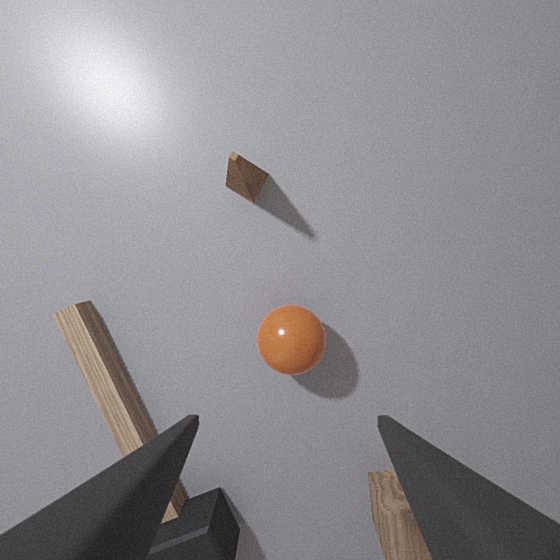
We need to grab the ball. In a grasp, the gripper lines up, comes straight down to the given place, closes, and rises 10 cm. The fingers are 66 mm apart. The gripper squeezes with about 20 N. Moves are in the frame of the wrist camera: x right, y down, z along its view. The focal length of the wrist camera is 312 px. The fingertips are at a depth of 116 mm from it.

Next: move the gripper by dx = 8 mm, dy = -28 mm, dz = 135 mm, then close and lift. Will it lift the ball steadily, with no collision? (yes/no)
no
